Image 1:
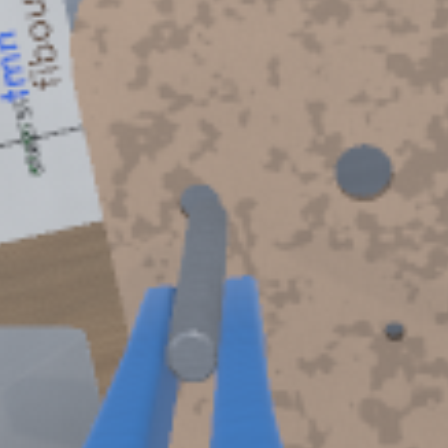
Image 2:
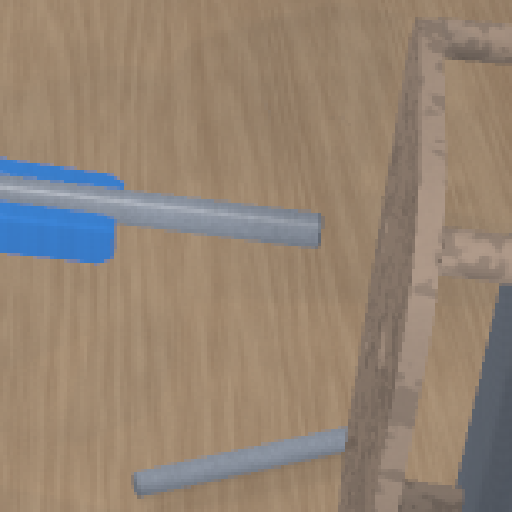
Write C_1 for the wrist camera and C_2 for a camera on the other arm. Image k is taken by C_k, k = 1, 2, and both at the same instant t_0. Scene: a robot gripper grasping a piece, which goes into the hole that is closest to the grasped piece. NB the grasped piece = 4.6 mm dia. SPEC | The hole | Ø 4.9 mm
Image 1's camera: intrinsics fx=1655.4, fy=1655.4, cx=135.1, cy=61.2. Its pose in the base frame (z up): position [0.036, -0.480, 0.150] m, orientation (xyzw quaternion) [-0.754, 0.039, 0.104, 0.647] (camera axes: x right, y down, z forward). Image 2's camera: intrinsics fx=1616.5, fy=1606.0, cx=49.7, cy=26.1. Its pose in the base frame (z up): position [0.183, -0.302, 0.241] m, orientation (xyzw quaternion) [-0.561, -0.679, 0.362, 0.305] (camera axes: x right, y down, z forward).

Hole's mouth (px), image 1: (199, 204)
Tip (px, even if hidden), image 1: (208, 219)
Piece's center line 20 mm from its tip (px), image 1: (202, 268)
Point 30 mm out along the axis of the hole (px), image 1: (188, 276)
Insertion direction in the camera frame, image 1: [0.08, -0.16, 0.98]
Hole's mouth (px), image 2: (385, 233)
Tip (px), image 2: (321, 231)
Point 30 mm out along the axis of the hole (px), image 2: (153, 204)
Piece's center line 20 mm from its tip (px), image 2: (166, 212)
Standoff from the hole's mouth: 0.0081 m
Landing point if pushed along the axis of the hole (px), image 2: (385, 239)
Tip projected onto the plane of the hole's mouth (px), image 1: (210, 201)
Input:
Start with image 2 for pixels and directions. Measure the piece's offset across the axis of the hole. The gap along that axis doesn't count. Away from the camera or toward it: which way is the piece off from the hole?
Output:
toward
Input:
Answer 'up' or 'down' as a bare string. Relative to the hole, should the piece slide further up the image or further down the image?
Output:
up
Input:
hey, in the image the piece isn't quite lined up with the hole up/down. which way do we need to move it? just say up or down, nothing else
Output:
up
